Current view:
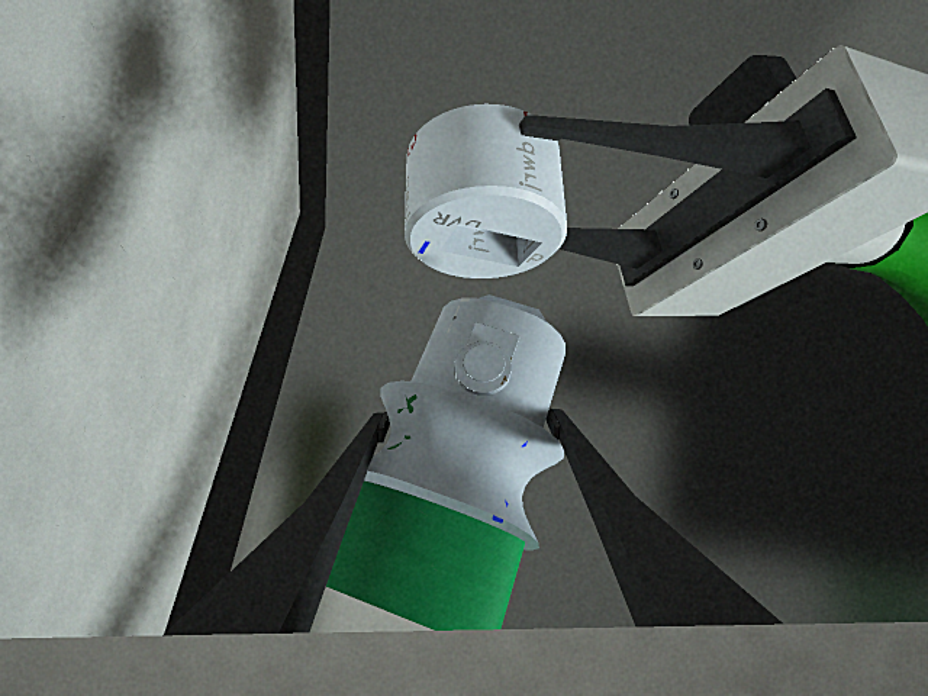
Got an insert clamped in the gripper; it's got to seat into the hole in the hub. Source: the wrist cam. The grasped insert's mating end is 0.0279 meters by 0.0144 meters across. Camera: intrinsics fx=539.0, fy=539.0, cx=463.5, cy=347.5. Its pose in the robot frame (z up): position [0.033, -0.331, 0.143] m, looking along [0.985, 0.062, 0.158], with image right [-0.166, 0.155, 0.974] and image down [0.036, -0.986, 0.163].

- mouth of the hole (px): [490, 246]
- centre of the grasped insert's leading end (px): [512, 309]
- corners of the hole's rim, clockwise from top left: [458, 223], [542, 242], [518, 266], [439, 250]
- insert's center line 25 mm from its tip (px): [488, 374]
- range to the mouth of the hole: 18.9 cm
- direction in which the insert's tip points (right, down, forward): [0.33, -0.83, 0.45]
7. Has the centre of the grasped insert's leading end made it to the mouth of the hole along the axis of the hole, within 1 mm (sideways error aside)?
no
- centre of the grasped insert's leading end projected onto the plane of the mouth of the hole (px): [509, 246]
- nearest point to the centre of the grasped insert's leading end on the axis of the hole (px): [493, 309]
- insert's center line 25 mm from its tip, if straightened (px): [516, 382]
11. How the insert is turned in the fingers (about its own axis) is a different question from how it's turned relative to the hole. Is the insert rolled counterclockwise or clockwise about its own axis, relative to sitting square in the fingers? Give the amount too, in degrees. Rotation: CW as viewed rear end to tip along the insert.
clockwise, 1°
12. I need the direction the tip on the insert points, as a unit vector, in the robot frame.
[0.35, 0.90, 0.26]
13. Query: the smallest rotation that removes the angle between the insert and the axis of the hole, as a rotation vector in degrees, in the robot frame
[-20, 7, 2]
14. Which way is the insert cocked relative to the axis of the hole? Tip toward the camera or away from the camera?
away
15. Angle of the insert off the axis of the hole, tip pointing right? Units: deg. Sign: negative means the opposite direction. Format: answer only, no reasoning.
20
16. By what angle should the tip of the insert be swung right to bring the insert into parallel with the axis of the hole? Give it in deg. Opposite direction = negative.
-20
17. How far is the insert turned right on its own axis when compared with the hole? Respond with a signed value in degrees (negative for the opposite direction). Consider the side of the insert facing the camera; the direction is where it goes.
-24
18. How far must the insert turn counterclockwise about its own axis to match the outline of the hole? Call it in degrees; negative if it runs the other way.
-24
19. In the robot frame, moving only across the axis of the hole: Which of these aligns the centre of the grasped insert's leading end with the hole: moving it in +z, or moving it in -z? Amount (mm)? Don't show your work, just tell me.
-z, 6.1 mm
